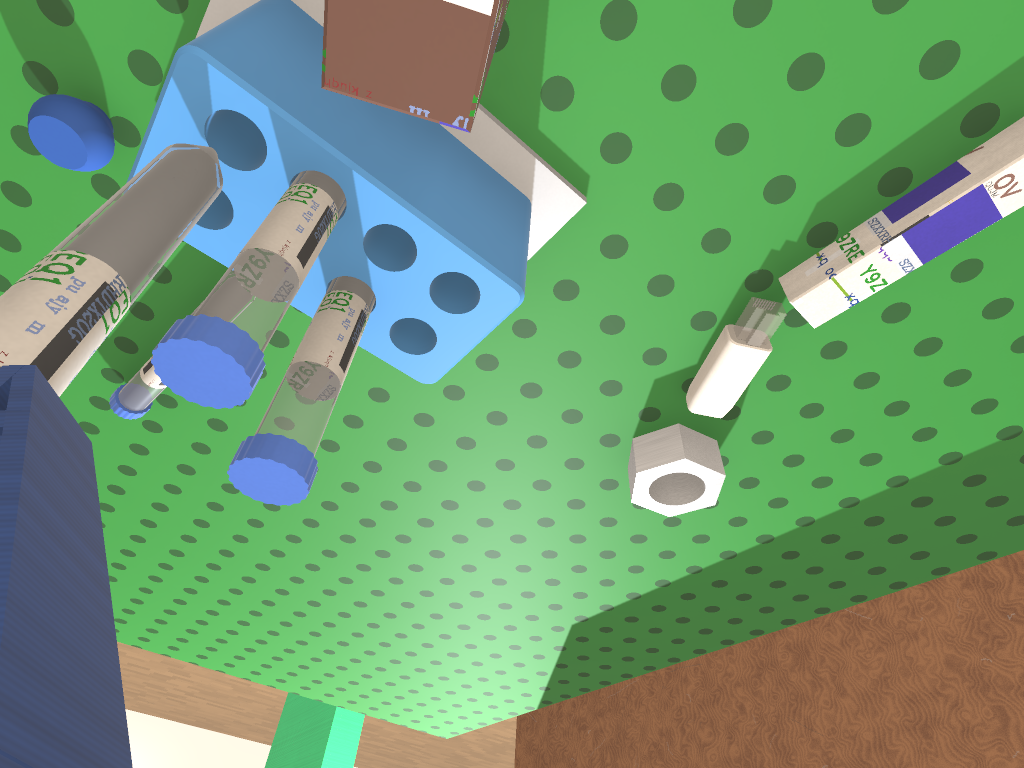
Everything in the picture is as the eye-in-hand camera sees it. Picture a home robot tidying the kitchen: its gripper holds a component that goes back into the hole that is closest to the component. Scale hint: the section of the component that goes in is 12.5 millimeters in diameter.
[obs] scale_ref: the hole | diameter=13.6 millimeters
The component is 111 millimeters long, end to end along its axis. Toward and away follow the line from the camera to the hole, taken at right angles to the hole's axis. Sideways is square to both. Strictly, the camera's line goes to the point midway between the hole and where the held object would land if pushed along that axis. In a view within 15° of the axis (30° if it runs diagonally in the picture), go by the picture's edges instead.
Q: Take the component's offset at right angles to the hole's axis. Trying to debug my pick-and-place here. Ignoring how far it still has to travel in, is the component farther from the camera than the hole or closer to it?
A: Farther
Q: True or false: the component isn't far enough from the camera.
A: False
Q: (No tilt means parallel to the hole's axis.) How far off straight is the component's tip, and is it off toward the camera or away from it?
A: 5.9°, away from the camera
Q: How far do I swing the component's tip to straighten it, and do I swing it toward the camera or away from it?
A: 5.9°, toward the camera
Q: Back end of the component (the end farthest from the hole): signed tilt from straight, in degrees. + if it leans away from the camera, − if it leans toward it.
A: -5.9°
